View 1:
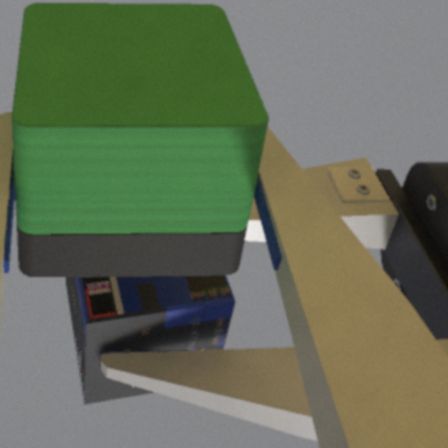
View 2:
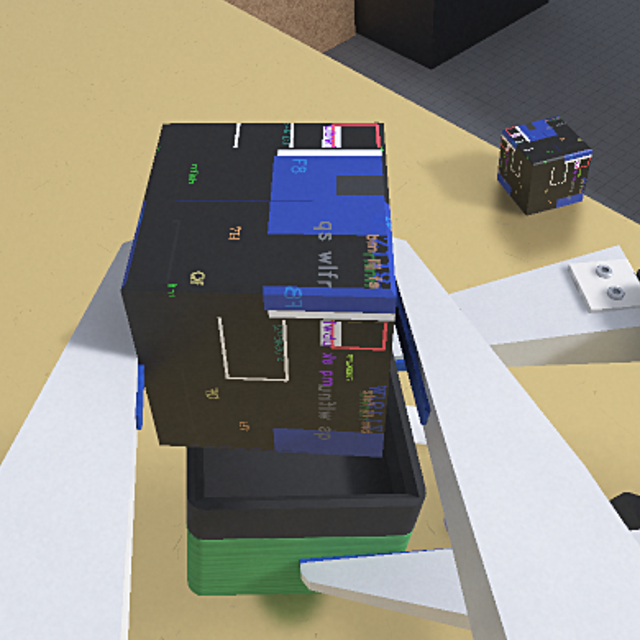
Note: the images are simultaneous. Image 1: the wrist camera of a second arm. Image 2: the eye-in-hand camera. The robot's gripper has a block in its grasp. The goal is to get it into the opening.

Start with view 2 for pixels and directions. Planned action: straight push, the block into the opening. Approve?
No. Swing the block's tail end 6 deg right, pivoting on its leading end. Roll it 8 deg counterclockwise, as seen from its tail end. Move the block 5.6 mm right and 9.4 mm farther from the camera. Then slide it straight in.
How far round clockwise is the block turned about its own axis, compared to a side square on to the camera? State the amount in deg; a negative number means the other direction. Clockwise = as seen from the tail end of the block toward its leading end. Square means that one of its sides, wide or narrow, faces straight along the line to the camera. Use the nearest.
+6
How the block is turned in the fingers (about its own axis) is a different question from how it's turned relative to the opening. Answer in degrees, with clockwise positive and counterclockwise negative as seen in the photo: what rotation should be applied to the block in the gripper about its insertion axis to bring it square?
-8°
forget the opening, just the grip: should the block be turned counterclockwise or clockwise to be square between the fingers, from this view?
counterclockwise
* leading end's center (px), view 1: (145, 246)
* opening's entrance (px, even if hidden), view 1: (123, 195)
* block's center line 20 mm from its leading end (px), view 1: (140, 286)
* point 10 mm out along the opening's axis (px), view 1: (121, 223)
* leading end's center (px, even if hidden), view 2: (274, 361)
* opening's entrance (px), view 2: (295, 402)
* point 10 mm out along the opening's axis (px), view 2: (299, 376)
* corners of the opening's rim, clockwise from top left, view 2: (201, 329), (372, 327), (408, 488), (204, 492)
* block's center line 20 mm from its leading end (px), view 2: (270, 297)
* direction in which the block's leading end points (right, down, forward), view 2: [0.09, 0.75, 0.66]
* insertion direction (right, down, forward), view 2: [-0.02, 0.76, 0.65]
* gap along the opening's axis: 26.6 mm
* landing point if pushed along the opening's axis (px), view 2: (266, 434)
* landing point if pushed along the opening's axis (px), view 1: (151, 175)
